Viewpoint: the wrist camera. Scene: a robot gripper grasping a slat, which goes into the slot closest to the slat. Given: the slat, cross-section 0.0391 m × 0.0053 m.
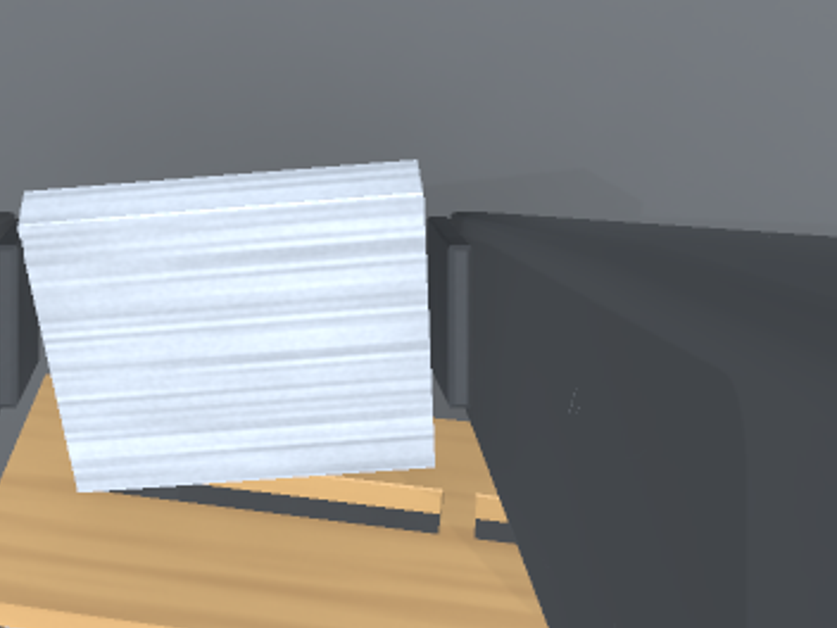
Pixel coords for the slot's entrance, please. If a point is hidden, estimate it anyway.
(260, 489)

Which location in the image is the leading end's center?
(255, 461)

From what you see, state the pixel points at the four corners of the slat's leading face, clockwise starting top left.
(82, 455), (429, 430), (435, 468), (78, 494)

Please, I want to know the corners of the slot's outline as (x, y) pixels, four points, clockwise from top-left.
(95, 448), (442, 490), (438, 532), (81, 487)

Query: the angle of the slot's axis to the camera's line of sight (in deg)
43

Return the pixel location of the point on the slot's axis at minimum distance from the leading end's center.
(259, 469)

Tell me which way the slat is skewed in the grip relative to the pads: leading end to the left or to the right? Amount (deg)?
6° right

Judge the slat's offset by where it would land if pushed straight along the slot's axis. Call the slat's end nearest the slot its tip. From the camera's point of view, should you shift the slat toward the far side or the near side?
The near side

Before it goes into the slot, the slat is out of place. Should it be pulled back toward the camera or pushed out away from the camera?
Pulled back

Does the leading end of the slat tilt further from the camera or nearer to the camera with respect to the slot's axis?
further

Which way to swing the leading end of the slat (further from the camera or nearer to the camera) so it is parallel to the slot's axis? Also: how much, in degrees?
3° nearer

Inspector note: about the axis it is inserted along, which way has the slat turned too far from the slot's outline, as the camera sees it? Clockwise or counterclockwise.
counterclockwise

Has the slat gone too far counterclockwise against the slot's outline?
Yes
